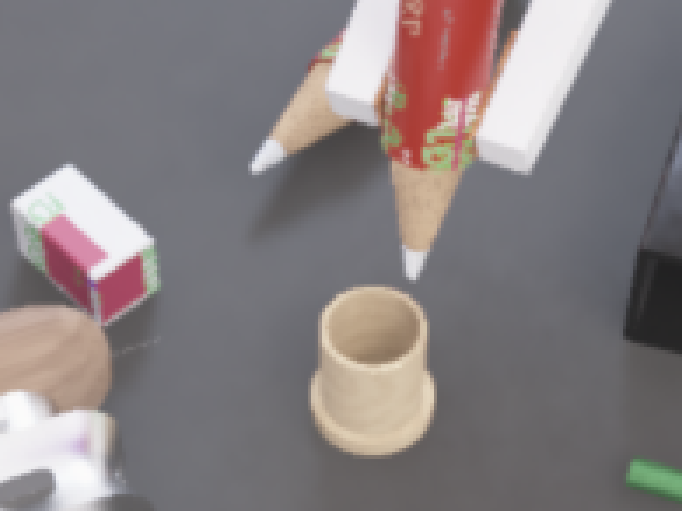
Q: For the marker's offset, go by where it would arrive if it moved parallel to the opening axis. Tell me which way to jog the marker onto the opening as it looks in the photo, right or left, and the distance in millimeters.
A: Left, 7.0 millimeters
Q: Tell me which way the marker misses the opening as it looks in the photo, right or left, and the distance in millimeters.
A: Right, 7.0 millimeters
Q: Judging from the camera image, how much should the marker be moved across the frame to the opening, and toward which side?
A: 7.0 mm toward the left
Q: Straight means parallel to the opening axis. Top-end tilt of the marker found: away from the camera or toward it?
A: The top end is tilted 14° away from the camera.
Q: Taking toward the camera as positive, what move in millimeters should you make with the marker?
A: -2.0 mm
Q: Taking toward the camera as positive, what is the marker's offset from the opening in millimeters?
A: 2.0 mm
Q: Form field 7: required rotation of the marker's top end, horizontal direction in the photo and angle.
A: Left, 5°
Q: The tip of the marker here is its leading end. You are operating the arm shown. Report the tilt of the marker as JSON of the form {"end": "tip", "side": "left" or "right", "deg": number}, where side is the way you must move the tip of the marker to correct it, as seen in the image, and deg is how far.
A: {"end": "tip", "side": "right", "deg": 5}
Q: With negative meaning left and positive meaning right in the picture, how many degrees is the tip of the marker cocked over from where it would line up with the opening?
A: -5°
